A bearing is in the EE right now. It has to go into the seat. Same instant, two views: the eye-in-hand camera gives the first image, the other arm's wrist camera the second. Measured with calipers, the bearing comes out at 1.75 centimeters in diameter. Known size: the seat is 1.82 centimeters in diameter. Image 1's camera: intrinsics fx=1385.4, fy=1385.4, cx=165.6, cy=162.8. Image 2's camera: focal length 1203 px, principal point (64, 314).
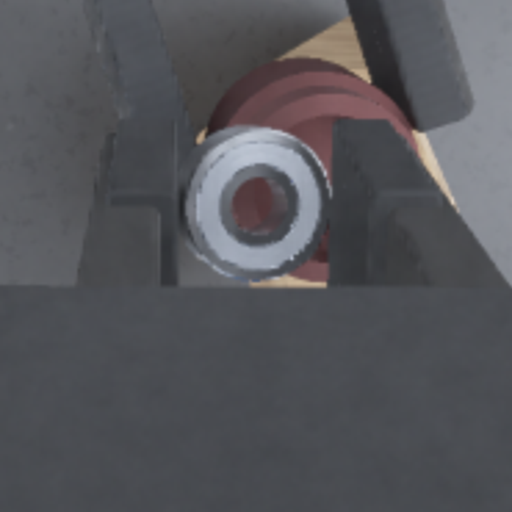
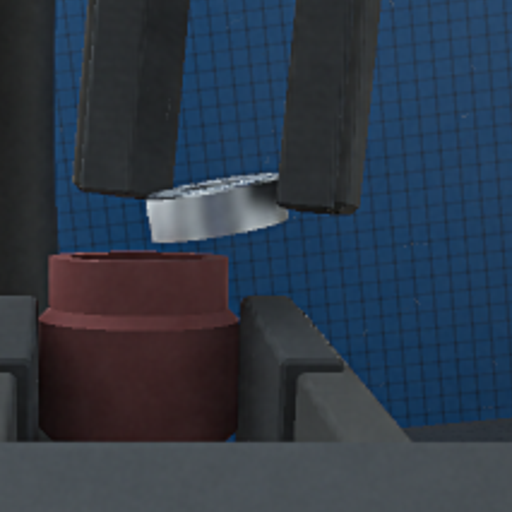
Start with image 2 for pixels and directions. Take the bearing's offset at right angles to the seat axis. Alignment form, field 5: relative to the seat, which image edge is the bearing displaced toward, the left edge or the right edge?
Right edge

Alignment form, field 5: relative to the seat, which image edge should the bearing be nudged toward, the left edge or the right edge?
Left edge

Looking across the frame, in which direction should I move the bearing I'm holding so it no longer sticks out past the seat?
To the left.

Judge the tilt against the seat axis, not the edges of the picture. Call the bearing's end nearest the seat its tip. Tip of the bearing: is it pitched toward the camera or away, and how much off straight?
Away, 4°

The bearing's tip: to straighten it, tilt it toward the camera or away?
Toward, by 4°.

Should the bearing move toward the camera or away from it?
away

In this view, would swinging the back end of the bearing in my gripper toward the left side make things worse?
Yes
